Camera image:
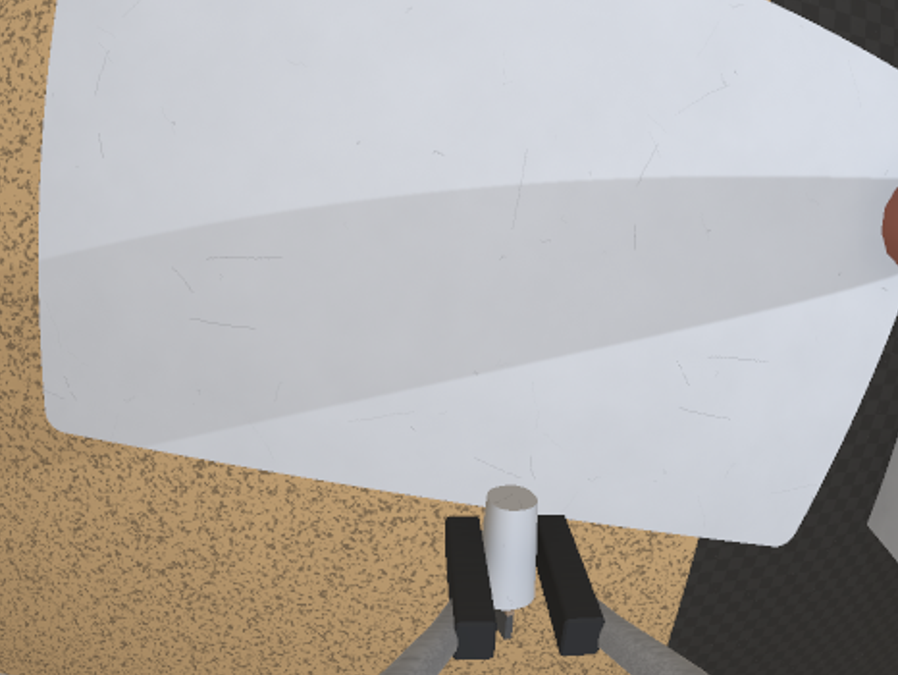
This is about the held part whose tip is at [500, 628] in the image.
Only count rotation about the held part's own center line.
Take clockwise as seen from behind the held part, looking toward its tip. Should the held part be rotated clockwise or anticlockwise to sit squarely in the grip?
Clockwise

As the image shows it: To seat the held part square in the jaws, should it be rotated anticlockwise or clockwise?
Clockwise

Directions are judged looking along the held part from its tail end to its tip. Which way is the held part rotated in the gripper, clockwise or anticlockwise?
Anticlockwise
